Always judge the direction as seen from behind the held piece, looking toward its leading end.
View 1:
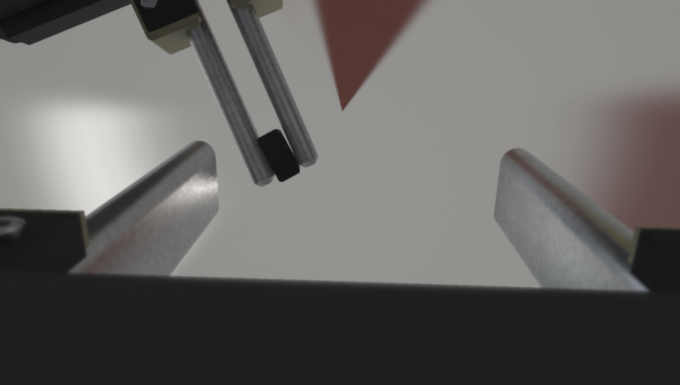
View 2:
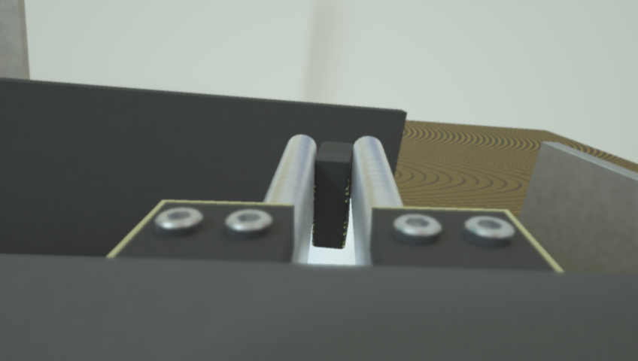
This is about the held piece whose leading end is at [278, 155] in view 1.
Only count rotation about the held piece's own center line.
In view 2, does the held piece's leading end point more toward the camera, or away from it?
Away

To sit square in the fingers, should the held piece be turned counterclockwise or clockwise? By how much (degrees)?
Counterclockwise, 5.1°

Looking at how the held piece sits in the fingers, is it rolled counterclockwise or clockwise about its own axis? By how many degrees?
Clockwise, 5.1°
